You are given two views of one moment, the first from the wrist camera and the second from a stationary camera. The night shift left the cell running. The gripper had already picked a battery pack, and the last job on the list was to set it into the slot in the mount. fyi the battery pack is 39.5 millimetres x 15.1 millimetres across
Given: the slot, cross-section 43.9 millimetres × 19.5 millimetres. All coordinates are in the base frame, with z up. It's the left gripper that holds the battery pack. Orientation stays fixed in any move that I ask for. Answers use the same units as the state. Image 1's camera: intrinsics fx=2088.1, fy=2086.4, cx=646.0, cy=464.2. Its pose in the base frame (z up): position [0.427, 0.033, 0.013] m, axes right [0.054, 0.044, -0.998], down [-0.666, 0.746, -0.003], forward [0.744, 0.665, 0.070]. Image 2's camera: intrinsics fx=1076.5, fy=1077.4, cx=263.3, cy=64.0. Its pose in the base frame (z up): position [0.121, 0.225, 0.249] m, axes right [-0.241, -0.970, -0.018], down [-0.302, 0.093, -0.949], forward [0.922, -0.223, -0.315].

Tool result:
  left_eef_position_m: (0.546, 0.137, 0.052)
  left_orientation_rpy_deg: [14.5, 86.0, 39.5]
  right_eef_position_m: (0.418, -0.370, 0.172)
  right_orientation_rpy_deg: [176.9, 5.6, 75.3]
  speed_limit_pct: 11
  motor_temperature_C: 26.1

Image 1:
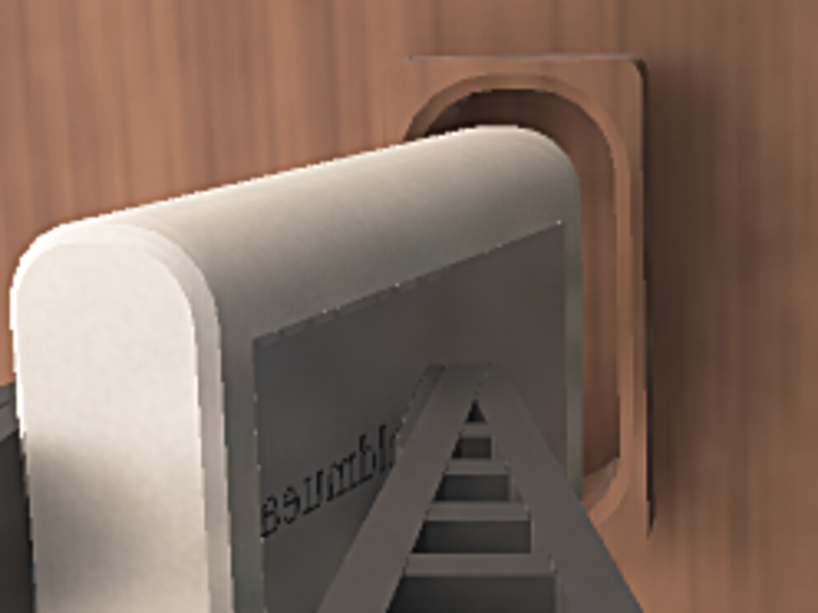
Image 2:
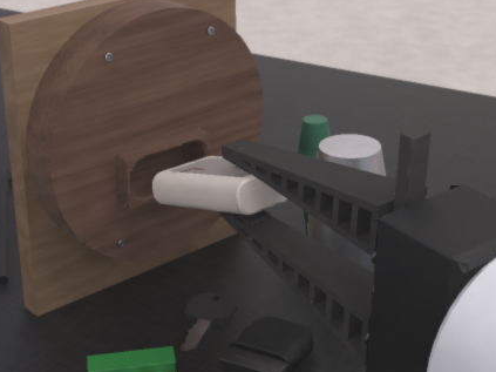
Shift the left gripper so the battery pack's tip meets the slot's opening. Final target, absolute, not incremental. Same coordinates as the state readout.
(0.557, 0.143, 0.053)
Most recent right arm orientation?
[176.9, 5.6, 75.3]
